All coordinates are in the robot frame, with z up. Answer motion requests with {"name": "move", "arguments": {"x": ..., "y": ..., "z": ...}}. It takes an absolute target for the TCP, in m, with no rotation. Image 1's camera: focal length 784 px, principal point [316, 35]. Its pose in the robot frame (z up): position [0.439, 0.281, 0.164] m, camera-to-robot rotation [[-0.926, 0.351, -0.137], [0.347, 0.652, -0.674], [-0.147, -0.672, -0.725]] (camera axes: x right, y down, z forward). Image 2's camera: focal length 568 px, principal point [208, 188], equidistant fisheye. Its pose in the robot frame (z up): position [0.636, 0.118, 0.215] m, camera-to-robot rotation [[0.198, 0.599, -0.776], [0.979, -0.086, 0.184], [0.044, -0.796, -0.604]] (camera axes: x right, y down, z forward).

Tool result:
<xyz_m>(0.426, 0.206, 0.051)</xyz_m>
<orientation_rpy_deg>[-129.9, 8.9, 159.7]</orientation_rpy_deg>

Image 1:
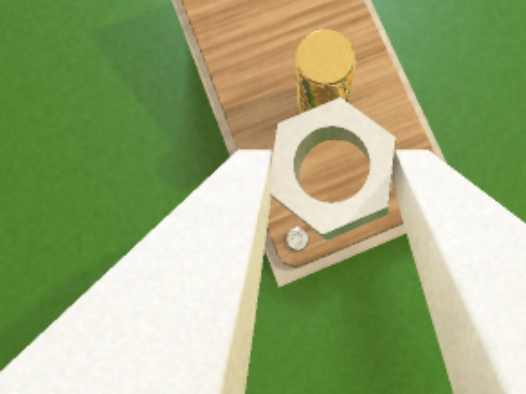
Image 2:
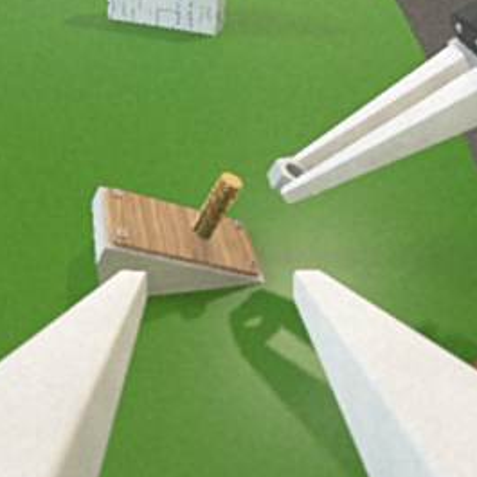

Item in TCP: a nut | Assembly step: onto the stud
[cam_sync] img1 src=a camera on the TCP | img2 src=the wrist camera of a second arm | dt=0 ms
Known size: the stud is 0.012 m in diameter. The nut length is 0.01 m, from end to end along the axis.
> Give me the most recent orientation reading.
[-129.9, 8.9, 159.7]
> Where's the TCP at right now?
(0.426, 0.206, 0.051)
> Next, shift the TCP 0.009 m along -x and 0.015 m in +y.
{"name": "move", "arguments": {"x": 0.417, "y": 0.221, "z": 0.051}}
